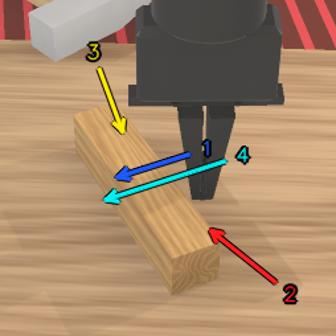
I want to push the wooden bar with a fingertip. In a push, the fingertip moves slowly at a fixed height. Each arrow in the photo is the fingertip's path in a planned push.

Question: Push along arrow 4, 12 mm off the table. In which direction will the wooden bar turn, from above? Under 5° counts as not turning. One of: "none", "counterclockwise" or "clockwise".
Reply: counterclockwise
